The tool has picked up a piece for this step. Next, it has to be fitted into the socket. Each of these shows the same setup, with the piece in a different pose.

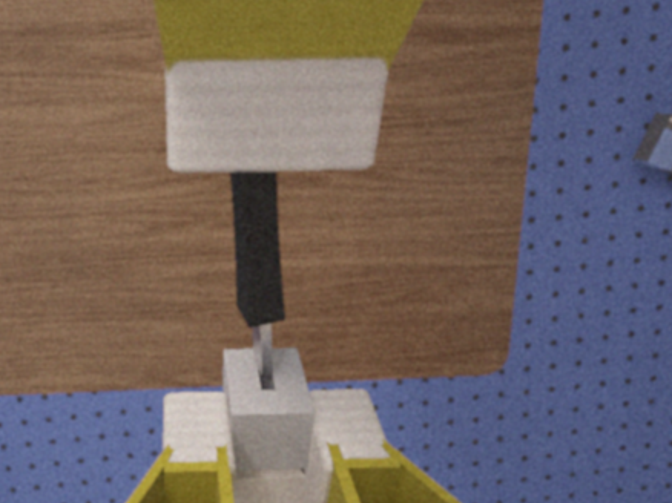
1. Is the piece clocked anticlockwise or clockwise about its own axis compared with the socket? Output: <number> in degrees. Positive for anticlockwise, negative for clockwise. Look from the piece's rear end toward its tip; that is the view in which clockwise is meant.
+11
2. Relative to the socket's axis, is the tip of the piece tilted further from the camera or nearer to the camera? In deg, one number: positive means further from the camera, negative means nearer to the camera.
-1
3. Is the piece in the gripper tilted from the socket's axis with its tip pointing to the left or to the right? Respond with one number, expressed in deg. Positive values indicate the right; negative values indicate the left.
+6
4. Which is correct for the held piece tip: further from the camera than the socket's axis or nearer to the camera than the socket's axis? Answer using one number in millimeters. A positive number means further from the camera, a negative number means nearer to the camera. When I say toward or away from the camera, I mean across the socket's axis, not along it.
+2
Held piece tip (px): [263, 368]
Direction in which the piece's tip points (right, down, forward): [0.11, 0.87, 0.47]

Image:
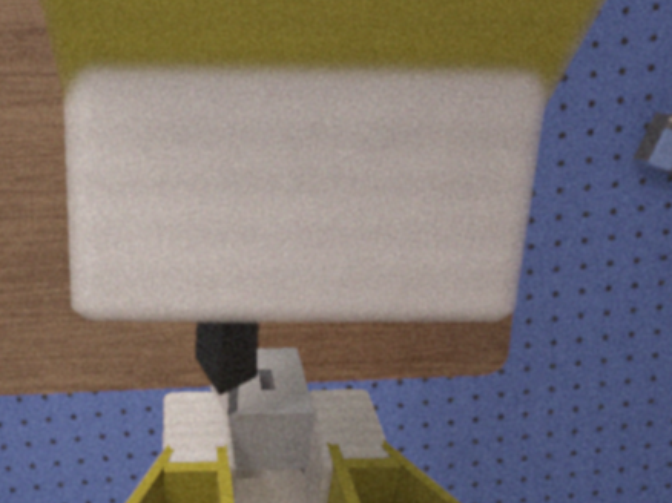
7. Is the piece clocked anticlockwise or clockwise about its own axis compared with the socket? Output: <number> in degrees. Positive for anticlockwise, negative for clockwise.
+27
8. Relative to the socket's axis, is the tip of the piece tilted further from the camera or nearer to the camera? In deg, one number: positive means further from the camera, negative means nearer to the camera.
+22
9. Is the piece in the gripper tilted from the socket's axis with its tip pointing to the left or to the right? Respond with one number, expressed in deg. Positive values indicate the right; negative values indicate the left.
-1
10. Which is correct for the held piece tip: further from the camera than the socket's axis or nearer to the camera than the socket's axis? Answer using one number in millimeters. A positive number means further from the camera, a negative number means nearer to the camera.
-9
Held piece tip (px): [224, 401]
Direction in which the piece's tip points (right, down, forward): [0.04, 0.61, 0.79]

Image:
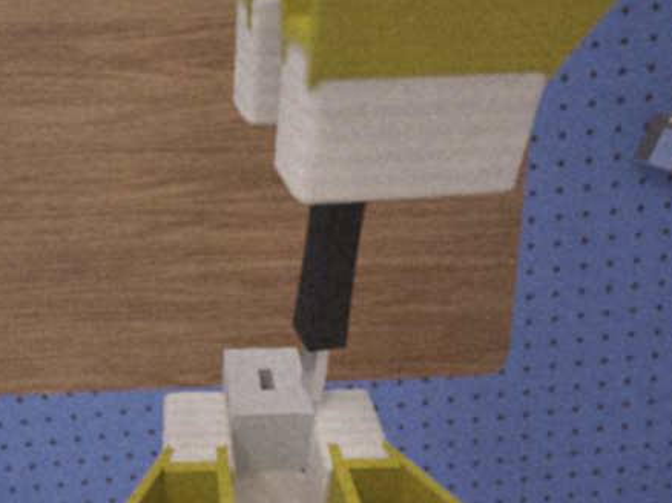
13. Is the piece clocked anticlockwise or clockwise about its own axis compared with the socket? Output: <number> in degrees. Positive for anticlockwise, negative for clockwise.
+10
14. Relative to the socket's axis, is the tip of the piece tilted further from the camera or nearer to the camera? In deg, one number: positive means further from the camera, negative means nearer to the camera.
+1
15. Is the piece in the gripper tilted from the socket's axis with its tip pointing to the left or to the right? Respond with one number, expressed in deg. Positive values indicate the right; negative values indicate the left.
-1
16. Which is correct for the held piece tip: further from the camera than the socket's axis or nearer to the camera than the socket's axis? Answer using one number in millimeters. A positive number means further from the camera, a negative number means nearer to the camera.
-2
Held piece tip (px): [310, 391]
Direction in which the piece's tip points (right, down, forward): [0.00, 0.86, 0.52]

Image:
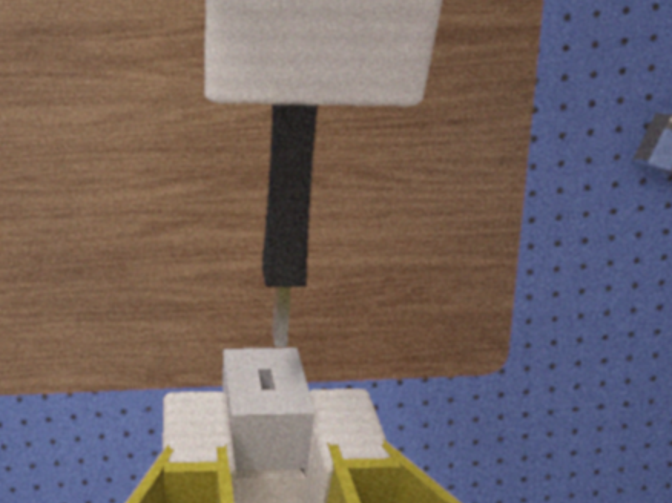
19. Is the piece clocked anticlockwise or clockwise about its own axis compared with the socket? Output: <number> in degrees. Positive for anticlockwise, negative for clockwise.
-2
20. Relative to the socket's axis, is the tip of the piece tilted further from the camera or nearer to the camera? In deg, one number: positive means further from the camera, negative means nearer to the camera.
-5
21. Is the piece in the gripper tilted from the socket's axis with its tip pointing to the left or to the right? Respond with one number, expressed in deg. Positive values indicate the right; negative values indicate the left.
+1
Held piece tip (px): [279, 339]
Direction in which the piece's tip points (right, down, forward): [0.01, 0.91, 0.42]

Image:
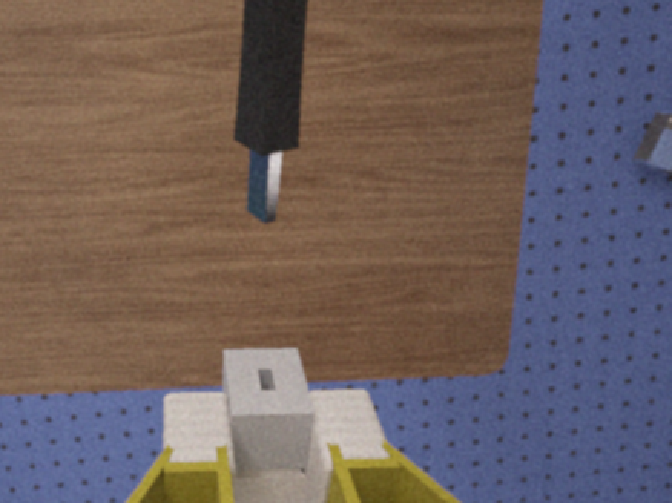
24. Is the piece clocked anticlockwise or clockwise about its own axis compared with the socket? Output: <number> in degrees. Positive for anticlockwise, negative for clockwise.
+29
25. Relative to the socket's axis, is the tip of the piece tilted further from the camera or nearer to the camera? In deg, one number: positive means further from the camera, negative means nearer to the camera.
+3
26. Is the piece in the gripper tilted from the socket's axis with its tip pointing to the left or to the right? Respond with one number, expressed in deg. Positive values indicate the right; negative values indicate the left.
-1
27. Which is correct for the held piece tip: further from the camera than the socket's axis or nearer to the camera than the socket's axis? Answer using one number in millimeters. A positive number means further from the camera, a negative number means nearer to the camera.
+2
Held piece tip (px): [260, 216]
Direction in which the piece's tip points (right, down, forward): [0.01, 0.84, 0.54]
